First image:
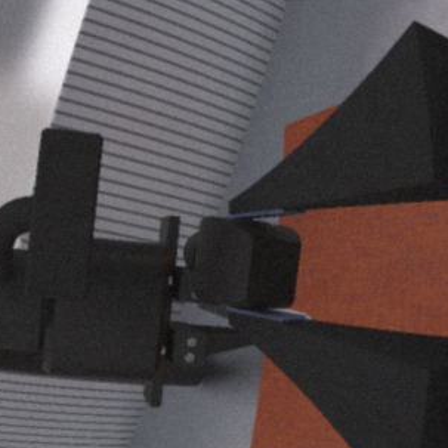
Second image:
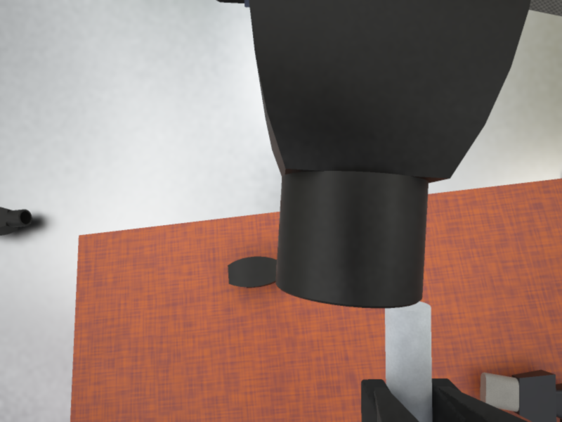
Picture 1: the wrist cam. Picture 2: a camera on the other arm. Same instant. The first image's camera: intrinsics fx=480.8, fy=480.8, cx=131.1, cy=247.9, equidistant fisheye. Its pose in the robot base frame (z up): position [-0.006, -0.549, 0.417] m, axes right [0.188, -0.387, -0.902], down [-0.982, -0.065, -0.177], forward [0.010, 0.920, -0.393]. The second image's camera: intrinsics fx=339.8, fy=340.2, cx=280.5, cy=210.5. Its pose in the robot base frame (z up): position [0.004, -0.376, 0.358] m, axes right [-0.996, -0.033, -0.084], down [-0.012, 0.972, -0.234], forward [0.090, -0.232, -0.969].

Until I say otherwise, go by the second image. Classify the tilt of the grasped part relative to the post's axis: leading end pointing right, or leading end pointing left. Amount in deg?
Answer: left, 4°
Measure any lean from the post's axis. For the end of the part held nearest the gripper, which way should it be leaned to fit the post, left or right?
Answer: left
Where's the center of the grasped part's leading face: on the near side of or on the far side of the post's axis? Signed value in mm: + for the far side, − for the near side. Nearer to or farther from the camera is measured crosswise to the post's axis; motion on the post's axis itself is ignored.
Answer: -69
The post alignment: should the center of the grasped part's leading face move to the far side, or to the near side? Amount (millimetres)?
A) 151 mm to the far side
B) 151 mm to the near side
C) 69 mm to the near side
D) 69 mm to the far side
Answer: D
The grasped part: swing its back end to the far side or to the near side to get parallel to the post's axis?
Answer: near side
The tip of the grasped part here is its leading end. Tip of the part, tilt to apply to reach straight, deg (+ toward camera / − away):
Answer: -2°
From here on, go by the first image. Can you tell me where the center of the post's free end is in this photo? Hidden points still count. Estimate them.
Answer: [301, 326]
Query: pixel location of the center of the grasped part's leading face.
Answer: [204, 253]
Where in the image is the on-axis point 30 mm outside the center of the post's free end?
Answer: [333, 335]
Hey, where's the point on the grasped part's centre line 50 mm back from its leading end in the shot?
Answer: [253, 265]
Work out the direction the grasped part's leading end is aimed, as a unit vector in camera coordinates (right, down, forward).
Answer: [-0.18, -0.07, 0.98]
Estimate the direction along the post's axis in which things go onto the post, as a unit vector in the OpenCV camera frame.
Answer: [-0.18, 0.00, 0.98]
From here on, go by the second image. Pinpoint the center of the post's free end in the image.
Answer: [407, 304]
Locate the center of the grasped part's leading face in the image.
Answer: [345, 289]
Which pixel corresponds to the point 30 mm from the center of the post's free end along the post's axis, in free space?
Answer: [406, 210]
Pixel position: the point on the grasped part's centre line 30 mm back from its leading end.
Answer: [358, 68]
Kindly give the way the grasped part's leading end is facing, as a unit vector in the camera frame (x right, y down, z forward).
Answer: [-0.06, 1.00, -0.01]
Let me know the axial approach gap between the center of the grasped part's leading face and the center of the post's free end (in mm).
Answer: 19 mm
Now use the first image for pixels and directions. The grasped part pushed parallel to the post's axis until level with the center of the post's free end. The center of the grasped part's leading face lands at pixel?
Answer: [191, 252]
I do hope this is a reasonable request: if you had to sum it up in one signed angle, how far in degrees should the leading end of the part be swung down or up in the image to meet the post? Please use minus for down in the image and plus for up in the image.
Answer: -4°
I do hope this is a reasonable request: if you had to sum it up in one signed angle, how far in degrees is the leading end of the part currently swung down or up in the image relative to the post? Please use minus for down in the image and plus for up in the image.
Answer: +4°
